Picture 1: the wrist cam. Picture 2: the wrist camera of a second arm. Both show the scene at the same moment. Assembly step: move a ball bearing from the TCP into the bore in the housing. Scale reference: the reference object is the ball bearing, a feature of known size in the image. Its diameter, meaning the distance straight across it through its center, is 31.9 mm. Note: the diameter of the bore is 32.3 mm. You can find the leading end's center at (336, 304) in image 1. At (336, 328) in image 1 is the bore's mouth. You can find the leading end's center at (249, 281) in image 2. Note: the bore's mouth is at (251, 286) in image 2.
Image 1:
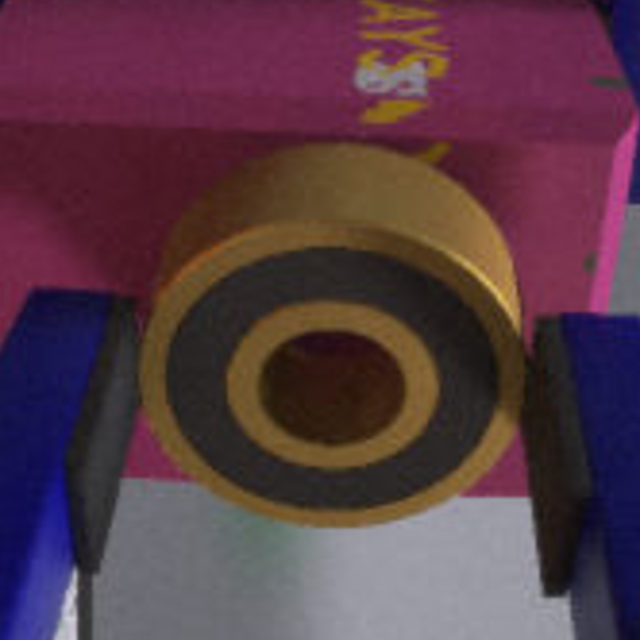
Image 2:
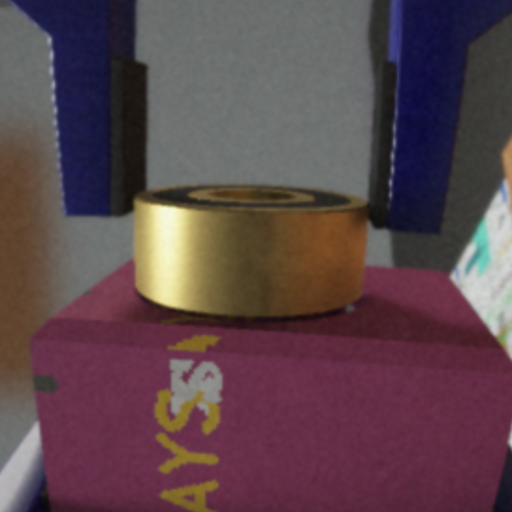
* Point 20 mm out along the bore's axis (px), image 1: (329, 475)
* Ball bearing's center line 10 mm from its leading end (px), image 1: (332, 372)
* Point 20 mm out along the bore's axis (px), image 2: (255, 149)
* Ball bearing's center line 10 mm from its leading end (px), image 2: (251, 211)
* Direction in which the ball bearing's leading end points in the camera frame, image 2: [-0.03, 0.93, 0.38]
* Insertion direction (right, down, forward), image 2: [-0.03, 0.93, 0.38]
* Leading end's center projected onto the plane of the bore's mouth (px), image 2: (249, 292)
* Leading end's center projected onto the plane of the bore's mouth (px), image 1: (336, 293)
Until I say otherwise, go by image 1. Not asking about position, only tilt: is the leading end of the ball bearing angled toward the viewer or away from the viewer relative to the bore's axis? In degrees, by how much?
0°
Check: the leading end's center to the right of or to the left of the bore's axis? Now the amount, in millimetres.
0 mm
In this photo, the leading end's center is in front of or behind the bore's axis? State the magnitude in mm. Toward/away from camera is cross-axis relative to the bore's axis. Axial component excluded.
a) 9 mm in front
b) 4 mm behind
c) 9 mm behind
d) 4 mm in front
d
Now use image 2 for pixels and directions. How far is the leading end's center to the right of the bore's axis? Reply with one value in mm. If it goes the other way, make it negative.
0
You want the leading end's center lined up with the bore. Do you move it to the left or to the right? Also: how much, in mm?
0 mm
